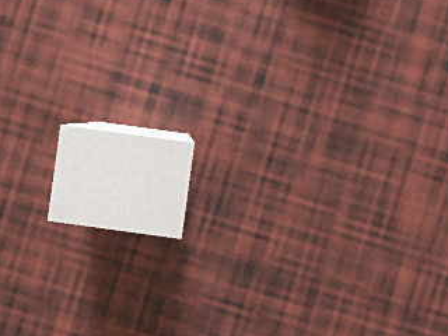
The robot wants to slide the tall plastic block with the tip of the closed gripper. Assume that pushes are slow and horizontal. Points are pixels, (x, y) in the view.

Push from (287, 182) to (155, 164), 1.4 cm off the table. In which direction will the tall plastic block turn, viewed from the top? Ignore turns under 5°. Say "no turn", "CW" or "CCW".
no turn
